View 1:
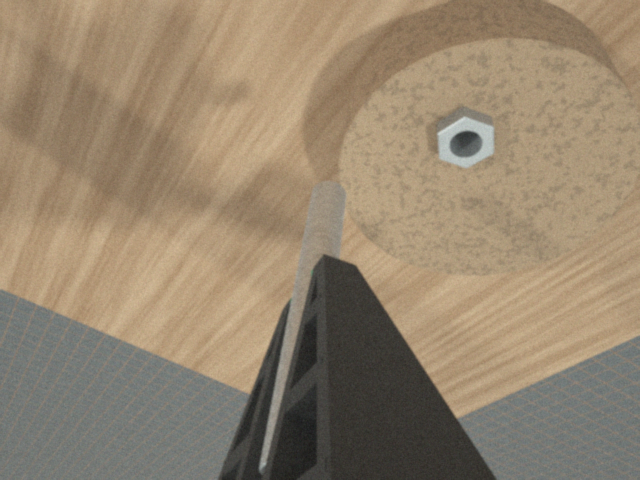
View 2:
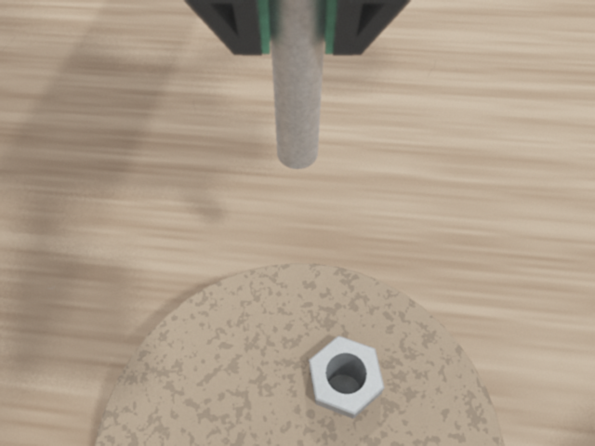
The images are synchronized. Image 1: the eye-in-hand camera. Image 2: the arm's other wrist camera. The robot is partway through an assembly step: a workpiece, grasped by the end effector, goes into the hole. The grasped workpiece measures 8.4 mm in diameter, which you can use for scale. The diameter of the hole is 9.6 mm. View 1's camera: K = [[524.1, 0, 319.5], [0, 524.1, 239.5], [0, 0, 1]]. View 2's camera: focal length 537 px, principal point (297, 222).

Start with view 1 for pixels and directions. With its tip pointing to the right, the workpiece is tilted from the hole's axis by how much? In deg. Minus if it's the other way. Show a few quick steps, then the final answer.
Tip at (329, 194)
10 mm back along its center line: (325, 221)
If it were straight, that would be at (324, 222)
The difference has a component of 0.9 px to the right
At about 4.32 px/mm, that's 0.9 / 4.32 = 0.2 mm
Its tail end leans asin(0.2 / 10) = 1° that way, so its tip points to the left
Answer: -1
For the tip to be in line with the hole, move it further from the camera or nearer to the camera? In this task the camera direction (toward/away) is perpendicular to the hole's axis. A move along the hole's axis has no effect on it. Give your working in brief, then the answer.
View 1: tip at (329, 194), hole at (465, 144)
View 2: tip at (297, 152), hole at (346, 373)
Let g be the gap along the axis, d the offset away from view 1's camera, and s the offset to the right in view 1
s ≈ -35.8 mm
In view 1 it looks 6.4 mm out along the axis: 0.57 g + 0.81 d + 0.16 s = 6.4
In view 2 it looks 41.0 mm out along the axis: 0.24 g - 0.68 d - 0.7 s = 41.0
Solving: g = 36.4 mm, d = -10.6 mm
Answer: Further
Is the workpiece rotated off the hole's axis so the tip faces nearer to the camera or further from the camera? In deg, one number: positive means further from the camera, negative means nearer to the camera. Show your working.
Tip at (329, 194)
10 mm back along its center line: (325, 221)
If it were straight, that would be at (324, 222)
The difference has a component of 1.1 px nearer to the camera
At about 3.24 px/mm, that's 1.1 / 3.24 = 0.3 mm
Its tail end leans asin(0.3 / 10) = 2° that way, so its tip points further from the camera
Answer: 2
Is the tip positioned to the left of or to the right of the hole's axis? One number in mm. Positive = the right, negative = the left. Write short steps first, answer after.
Tip at (329, 194), hole at (465, 144)
Gap along the axis ≈ 36.6 mm
Pushed straight in, it lands at (342, 114)
Its miss has a component of 123.5 px to the left
Scale that way ≈ 3.45 px/mm
Offset = 123.5 / 3.45 = 35.8 mm
Answer: -35.8
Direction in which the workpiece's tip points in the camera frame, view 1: [0.11, -0.68, 0.73]
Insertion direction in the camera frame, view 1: [0.12, -0.70, 0.70]
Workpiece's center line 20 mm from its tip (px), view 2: (297, 82)
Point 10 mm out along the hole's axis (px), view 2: (348, 362)
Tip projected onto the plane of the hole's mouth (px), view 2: (303, 235)
